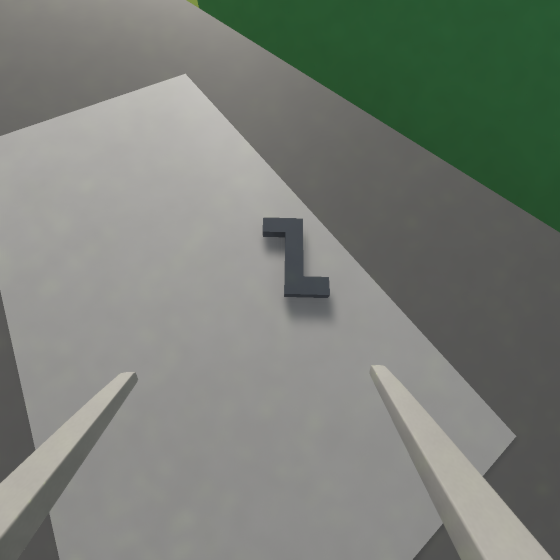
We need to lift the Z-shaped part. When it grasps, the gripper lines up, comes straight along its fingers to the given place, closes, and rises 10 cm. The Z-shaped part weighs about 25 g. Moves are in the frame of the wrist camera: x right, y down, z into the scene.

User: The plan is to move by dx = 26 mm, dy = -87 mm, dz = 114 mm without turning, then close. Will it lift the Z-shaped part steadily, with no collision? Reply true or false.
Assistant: false

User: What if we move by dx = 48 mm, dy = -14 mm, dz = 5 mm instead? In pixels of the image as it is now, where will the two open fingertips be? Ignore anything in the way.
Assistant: (250, 340) and (468, 335)

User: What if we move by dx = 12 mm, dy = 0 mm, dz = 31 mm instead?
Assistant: (193, 351) and (368, 347)

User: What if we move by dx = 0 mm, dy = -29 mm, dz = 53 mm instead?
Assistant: (189, 299) and (337, 295)

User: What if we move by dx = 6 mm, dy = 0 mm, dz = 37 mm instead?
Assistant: (187, 348) and (354, 344)
